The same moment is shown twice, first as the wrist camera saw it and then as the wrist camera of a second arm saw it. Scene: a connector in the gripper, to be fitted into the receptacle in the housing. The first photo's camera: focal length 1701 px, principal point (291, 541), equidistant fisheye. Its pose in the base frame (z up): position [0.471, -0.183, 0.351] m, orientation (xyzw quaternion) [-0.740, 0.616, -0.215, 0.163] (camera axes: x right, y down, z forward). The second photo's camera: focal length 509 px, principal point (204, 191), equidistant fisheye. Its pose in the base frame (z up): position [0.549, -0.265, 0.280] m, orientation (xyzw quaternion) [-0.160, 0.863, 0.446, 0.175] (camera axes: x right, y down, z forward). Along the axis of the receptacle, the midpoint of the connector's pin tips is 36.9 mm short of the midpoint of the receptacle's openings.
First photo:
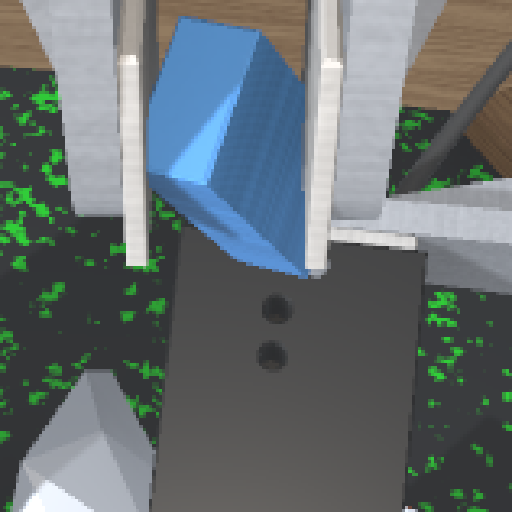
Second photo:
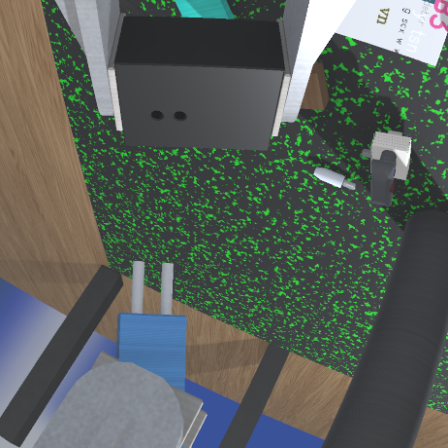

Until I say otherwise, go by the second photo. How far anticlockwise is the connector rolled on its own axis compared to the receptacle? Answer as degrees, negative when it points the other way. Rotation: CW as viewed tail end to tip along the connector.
-13
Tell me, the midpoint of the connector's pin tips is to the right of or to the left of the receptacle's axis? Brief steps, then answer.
Tip at (153, 262), receptacle at (168, 116)
Gap along the axis ≈ 36.9 mm
Pushed straight in, it lands at (166, 106)
Its miss has a component of 2.8 px to the left
Scale that way ≈ 4.59 px/mm
Offset = 2.8 / 4.59 = 0.6 mm
Answer: left
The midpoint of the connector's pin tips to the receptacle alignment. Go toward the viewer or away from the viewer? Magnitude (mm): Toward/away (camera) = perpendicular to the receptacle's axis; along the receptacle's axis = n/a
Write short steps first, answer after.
The second photo: tip at (153, 262), receptacle at (168, 116)
The first photo: tip at (326, 237), receptacle at (275, 332)
Let g be the gap along the axis, d the offset away from the second photo's camera, and s the offset to the right in the second photo
s ≈ -0.6 mm
In the second photo it looks 25.3 mm out along the axis: 0.74 g + 0.67 d = 25.3
In the first photo it looks 3.0 mm across the axis (right is positive): -1.0 d - 0.04 s = 3.0
Solving: g = 36.9 mm, d = -3.0 mm
Answer: away, 3.0 mm
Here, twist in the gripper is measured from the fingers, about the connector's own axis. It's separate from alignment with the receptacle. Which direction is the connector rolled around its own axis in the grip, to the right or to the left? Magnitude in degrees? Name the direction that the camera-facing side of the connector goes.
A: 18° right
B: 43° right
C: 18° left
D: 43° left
A
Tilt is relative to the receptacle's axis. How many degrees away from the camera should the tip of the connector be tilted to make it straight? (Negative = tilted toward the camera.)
19°
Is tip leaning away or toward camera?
toward
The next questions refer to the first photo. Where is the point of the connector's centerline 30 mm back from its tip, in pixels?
(204, 109)
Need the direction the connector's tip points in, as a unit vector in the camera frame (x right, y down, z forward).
[0.29, 0.12, 0.95]
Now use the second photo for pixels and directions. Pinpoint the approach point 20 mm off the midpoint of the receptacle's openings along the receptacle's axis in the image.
(162, 191)
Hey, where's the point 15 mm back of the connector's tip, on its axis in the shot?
(150, 349)
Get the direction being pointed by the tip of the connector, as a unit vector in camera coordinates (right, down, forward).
[0.03, -0.97, 0.25]
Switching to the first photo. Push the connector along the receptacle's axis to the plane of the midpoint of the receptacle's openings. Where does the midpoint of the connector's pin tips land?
(304, 331)
